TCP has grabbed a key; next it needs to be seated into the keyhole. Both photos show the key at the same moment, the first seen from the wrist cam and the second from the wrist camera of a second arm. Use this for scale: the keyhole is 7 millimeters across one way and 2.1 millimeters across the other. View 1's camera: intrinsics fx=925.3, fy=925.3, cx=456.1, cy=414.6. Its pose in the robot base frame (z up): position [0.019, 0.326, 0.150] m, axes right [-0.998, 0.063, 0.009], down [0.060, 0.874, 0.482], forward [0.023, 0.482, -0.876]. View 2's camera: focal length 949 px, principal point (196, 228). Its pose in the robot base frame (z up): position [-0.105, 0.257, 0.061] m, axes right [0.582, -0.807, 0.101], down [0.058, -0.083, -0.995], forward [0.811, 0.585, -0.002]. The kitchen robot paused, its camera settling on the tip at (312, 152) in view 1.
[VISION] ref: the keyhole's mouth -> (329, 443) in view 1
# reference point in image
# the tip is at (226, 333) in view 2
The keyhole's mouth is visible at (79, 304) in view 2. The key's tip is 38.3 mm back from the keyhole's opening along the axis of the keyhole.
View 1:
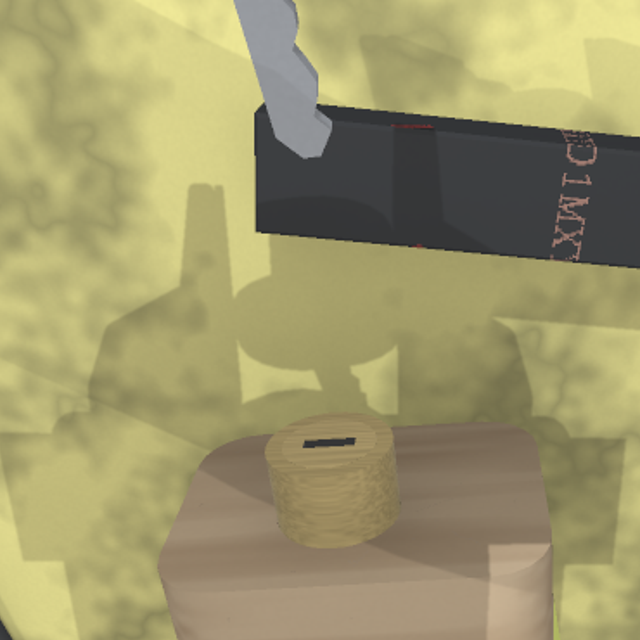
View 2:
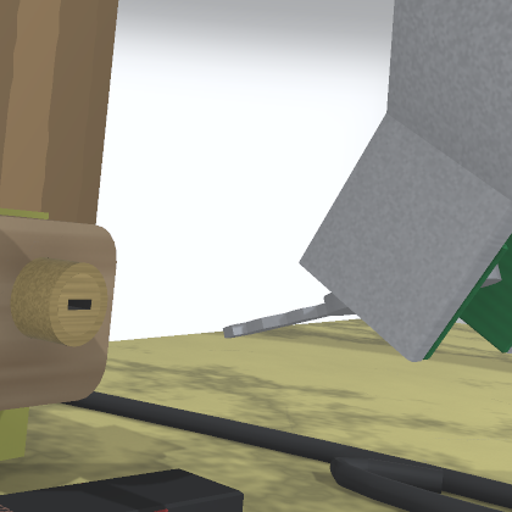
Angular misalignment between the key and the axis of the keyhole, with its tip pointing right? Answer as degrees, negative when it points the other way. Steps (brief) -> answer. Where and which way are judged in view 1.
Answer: Tip at (312, 152)
10 mm back along its center line: (289, 71)
If it were straight, that would be at (300, 59)
The difference has a component of 11.9 px left
At about 9.38 px/mm, that's 11.9 / 9.38 = 1.3 mm
Its rear end leans asin(1.3 / 10) = 7° that way, so its tip points right
Answer: 7
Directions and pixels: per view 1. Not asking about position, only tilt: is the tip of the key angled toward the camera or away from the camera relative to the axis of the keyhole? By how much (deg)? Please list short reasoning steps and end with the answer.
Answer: If it were straight, the key would be seen about 78° from end-on
It's seen about 59° from end-on
Its rear end leans 78 - 59 = 19° toward the camera, so its tip points away from the camera
Answer: away, 19°
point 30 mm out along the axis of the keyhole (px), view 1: (296, 225)
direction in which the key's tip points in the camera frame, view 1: [0.13, 0.65, 0.75]
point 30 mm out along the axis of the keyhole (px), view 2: (198, 325)
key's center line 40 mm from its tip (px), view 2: (442, 281)
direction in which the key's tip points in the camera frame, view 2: [-0.83, 0.26, 0.49]
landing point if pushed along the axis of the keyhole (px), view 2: (69, 305)
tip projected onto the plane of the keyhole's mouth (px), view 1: (352, 441)
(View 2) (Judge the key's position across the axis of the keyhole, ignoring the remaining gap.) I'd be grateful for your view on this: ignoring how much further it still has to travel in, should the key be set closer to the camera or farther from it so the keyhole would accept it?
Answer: farther
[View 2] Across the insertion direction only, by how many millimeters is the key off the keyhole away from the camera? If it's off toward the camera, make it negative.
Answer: -3.1 mm
